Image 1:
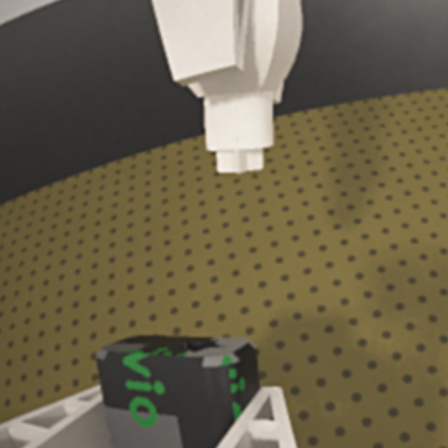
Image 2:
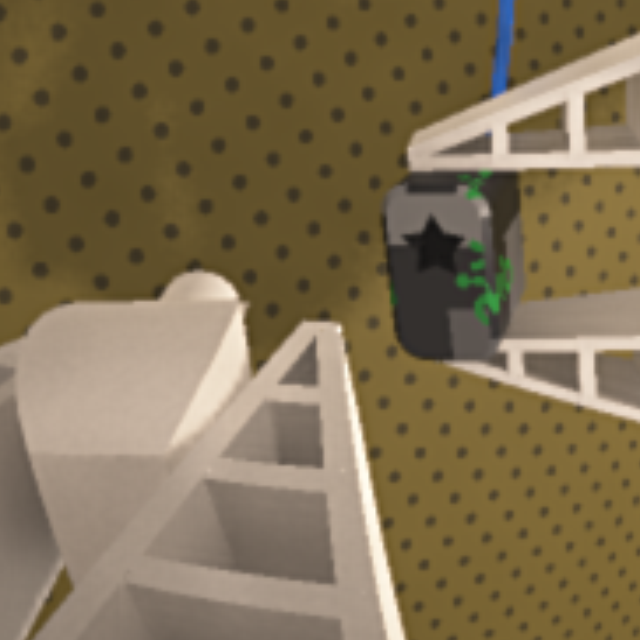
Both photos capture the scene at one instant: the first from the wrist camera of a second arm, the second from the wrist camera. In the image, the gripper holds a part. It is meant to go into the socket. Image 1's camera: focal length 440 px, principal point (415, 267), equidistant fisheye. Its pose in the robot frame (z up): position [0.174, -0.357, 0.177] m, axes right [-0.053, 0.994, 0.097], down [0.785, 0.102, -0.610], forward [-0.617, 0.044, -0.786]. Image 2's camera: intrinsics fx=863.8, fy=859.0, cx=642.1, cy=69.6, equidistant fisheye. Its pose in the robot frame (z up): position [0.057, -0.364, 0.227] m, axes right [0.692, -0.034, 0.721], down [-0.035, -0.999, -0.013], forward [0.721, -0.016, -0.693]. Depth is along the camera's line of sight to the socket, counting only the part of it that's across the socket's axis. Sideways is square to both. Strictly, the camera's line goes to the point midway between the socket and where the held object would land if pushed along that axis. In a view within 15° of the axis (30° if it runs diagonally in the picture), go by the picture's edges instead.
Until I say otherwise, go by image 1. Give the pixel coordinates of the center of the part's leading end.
(240, 169)

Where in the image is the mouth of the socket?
(198, 345)

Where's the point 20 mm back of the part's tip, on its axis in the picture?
(237, 91)

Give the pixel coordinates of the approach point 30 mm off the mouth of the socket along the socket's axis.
(192, 202)

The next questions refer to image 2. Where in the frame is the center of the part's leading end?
(213, 316)

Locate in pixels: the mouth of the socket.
(434, 247)

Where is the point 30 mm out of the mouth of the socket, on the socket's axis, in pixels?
(380, 313)

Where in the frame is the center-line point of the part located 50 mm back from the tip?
(130, 499)

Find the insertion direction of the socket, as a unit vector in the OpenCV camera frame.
[0.04, -0.14, 0.99]

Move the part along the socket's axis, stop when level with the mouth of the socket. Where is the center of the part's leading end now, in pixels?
(318, 231)

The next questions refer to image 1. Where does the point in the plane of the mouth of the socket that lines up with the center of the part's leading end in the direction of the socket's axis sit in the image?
(245, 326)

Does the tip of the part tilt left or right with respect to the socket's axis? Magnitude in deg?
right, 6 degrees

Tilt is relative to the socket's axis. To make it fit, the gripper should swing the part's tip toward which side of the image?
Left

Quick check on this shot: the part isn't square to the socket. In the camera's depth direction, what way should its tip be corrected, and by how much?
Toward the camera, 19°

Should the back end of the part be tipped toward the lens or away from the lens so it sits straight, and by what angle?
Away from the lens, 19°

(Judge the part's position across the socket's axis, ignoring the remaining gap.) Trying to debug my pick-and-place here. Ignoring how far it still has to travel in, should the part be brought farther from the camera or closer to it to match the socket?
Closer

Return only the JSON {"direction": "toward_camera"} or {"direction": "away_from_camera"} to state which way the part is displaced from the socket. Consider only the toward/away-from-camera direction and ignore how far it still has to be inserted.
{"direction": "away_from_camera"}

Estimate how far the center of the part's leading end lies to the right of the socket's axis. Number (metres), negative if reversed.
0.0114

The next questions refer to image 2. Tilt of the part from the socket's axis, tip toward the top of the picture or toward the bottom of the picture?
down

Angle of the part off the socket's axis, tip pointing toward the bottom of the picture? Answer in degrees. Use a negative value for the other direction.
3
